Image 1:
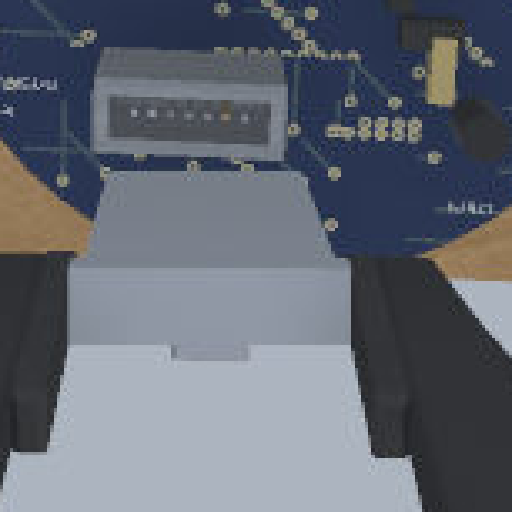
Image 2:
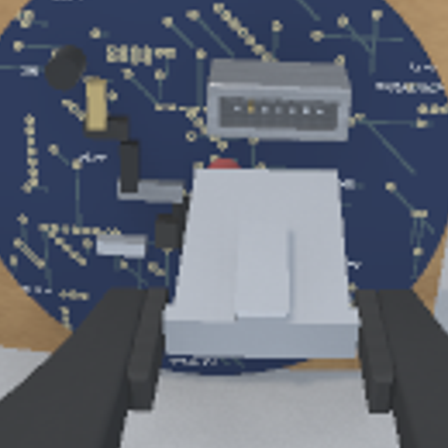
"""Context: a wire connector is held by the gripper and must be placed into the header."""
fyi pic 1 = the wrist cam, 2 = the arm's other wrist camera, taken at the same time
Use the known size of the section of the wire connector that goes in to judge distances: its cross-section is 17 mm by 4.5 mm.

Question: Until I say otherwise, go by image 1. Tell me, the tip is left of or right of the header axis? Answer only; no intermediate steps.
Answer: right
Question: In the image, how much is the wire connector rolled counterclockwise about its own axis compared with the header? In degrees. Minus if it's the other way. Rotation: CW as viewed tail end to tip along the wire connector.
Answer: 2
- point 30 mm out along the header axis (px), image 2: [281, 216]
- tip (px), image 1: [204, 195]
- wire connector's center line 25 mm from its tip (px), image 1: [209, 299]
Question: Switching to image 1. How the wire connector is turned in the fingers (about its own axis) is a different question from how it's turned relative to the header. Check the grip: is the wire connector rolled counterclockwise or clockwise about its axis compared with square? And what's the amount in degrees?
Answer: 0 deg
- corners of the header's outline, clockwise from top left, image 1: [109, 95], [271, 103], [268, 145], [107, 137]
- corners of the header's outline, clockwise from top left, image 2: [219, 96], [339, 101], [336, 131], [218, 126]
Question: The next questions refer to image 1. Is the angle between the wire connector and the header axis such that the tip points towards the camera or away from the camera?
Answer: away
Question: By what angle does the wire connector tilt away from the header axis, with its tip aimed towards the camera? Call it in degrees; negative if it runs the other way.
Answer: -9
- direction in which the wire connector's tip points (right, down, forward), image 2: [0.04, -0.43, 0.90]
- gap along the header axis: 20.5 mm
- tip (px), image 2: [266, 183]
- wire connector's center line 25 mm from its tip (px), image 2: [261, 332]
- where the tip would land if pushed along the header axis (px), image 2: [266, 118]
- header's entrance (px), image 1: [189, 120]
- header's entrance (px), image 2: [278, 114]
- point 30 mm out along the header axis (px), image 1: [183, 253]
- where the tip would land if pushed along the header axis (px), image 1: [205, 114]
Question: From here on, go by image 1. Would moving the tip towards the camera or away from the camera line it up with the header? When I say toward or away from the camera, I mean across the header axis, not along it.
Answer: away
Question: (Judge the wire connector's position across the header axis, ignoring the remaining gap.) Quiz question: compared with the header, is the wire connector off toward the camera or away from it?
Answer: Toward it
